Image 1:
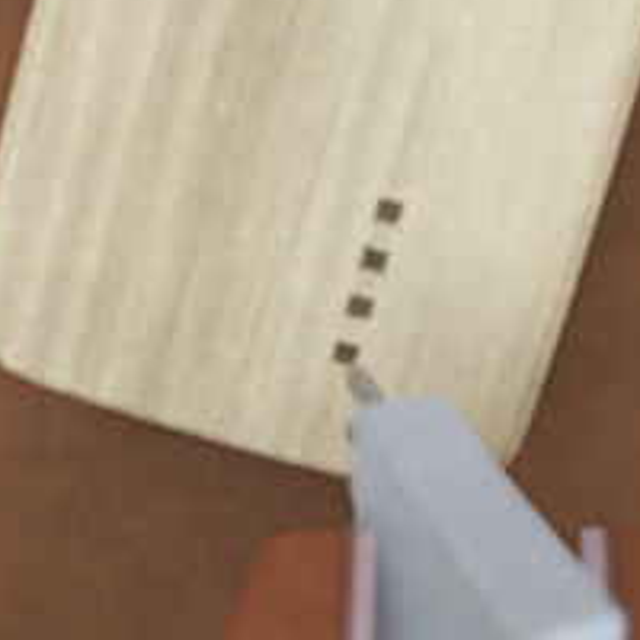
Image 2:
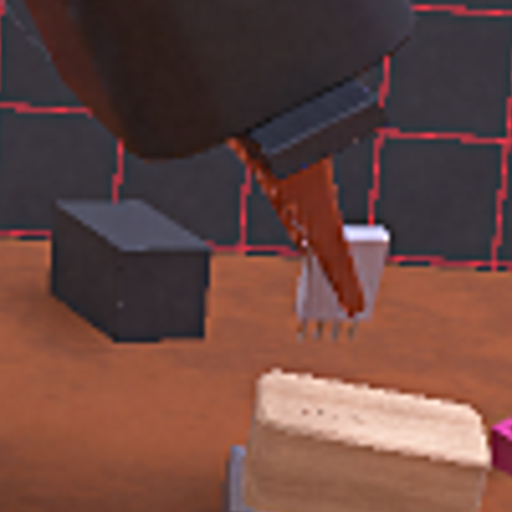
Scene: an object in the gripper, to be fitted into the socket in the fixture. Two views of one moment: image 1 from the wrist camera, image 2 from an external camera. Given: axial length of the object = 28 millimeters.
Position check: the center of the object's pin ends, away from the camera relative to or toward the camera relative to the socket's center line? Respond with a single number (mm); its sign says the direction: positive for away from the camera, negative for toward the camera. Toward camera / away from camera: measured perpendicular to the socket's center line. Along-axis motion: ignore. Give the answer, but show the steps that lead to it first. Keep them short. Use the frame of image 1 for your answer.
Image 1: tip at (355, 454), socket at (366, 285)
Image 2: tip at (325, 339), socket at (330, 415)
Let g be the gap along the axis, d the offset away from image 1's camera, and s the offset to the right in image 1
s ≈ 0.8 mm
In image 1 it looks 9.8 mm out along the axis: 0.36 g + 0.93 d - 0.01 s = 9.8
In image 2 it looks 14.9 mm out along the axis: 0.96 g - 0.06 d - 0.29 s = 14.9
Solving: g = 16.0 mm, d = 4.3 mm
=> 4.3

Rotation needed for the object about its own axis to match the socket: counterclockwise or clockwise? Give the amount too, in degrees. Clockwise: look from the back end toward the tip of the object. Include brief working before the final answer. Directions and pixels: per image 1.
Across its tip, its midline runs from (346, 456) to (364, 453)
Matched to the socket, that would run from (346, 454) to (364, 455)
So it's rolled about 16° counterclockwise
=> 16 deg clockwise

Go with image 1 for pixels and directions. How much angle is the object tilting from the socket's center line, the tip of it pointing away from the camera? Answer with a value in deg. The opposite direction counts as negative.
-3

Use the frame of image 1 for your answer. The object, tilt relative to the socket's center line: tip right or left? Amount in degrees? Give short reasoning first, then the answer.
Tip at (355, 454)
10 mm back along its center line: (417, 550)
If it were straight, that would be at (344, 541)
The difference has a component of 74.9 px right
At about 20.49 px/mm, that's 74.9 / 20.49 = 3.7 mm
Its back end leans asin(3.7 / 10) = 22° that way, so its tip points left
=> 22 deg left
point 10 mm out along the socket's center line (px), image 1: (357, 344)
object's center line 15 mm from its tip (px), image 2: (339, 282)
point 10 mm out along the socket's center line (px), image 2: (339, 369)
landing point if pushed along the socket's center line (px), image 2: (310, 413)
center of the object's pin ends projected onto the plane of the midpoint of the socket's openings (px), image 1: (370, 346)

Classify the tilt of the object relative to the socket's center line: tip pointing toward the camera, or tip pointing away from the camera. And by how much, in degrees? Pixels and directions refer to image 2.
21 deg away

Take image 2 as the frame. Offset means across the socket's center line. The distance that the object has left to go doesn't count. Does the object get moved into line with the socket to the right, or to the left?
right

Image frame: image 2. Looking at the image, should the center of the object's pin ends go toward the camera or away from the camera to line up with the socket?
away
